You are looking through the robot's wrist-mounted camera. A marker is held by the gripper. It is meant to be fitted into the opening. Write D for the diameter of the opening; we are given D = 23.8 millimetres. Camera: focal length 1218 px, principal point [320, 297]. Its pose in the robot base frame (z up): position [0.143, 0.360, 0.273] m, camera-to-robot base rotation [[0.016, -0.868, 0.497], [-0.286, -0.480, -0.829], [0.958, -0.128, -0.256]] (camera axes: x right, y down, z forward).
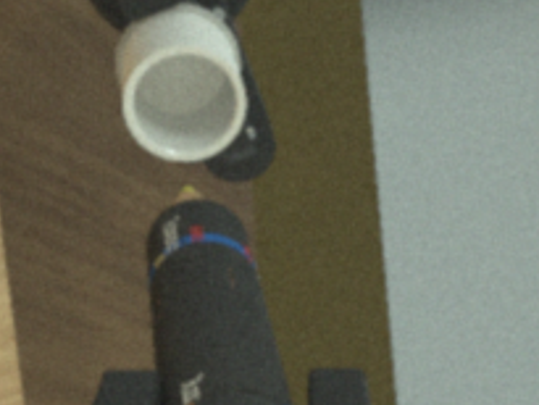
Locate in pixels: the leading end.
[187, 190]

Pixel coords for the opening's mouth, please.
[184, 104]

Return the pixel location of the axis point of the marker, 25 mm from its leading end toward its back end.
[196, 240]

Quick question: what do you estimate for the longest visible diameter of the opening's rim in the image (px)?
103

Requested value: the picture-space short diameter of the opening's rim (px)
97

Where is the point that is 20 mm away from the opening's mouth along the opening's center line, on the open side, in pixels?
[190, 136]

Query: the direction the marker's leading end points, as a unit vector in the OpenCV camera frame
[-0.16, -0.43, 0.89]

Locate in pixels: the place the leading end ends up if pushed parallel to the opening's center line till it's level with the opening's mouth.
[174, 101]

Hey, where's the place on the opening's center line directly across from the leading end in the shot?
[199, 194]

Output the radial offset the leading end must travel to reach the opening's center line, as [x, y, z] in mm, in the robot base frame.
[-0.1, -1.6, 1.9]

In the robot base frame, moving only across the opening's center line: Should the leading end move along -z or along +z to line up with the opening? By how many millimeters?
1.9 mm +z

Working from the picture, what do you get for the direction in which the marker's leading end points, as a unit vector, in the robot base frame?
[0.81, -0.49, -0.32]

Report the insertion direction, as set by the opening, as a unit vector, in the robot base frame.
[0.85, -0.44, -0.31]

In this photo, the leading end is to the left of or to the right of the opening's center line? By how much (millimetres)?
2.3 mm left

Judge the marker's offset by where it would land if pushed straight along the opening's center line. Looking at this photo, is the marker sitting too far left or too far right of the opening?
It's sitting too far left.

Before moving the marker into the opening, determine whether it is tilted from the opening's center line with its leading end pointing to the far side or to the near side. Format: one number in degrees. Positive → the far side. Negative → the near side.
4
